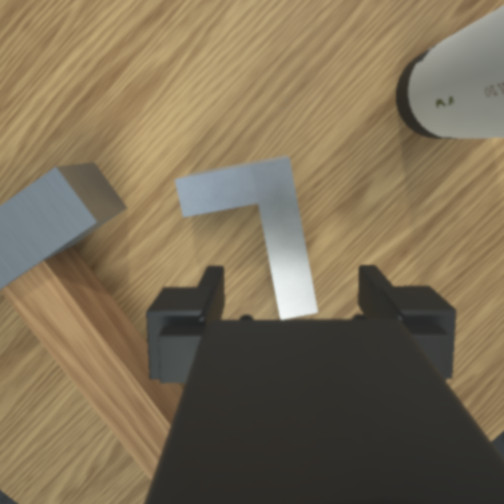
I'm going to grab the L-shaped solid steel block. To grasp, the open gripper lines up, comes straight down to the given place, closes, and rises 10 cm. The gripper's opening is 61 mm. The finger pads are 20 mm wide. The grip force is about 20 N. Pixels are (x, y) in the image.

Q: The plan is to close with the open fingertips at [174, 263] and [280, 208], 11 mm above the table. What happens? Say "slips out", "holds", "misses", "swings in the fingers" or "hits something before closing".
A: hits something before closing
